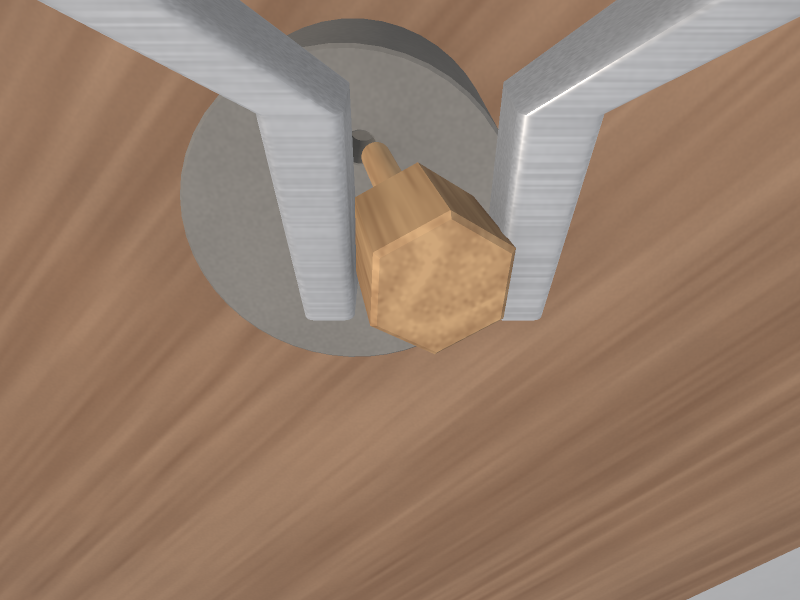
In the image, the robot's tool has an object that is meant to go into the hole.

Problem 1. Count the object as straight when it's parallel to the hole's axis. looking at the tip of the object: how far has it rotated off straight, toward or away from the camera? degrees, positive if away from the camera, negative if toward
+3°
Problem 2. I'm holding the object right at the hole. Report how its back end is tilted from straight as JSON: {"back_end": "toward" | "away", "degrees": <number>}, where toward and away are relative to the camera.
{"back_end": "toward", "degrees": 3}
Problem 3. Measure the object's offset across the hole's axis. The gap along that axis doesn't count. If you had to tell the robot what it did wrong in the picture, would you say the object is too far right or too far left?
I'd say it's too far right.
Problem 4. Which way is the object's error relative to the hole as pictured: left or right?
Right
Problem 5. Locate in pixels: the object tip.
[376, 156]
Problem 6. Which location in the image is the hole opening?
[360, 147]
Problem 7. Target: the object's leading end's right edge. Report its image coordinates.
[390, 157]
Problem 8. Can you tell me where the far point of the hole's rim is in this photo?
[358, 163]
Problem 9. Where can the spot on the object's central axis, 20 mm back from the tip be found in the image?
[403, 210]
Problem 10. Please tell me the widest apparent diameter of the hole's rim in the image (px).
34
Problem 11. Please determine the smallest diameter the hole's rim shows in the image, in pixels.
32
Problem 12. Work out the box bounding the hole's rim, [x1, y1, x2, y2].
[343, 131, 376, 164]
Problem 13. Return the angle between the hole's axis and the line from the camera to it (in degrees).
18
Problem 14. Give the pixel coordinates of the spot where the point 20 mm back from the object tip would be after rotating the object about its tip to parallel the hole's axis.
[372, 215]
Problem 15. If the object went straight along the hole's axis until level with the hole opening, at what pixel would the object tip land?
[376, 151]
